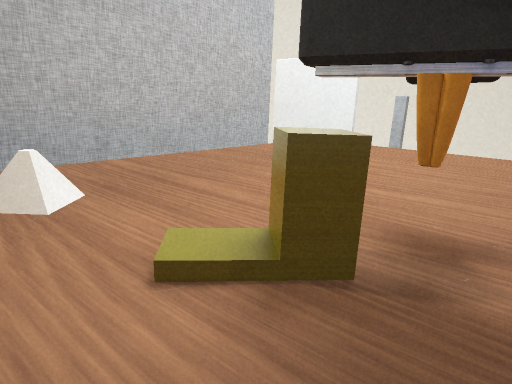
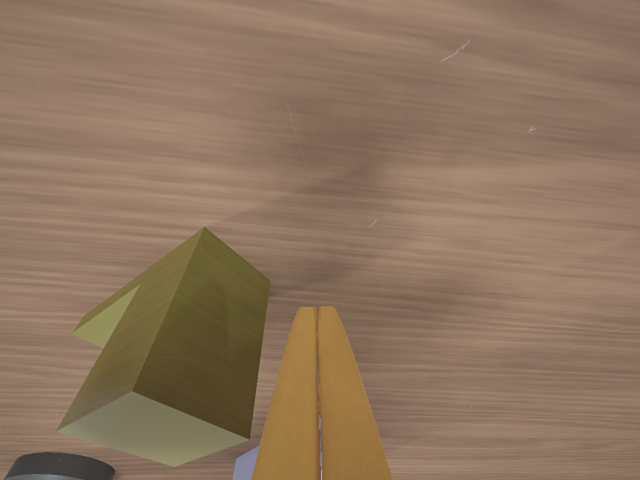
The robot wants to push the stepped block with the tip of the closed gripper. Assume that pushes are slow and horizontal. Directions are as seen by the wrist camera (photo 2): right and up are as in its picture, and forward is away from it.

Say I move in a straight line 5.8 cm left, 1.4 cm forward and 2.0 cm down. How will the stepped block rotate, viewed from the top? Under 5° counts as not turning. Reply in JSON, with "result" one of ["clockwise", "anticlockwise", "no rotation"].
{"result": "anticlockwise"}

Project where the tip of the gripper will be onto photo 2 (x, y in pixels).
(143, 364)

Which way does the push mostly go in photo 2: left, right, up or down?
left
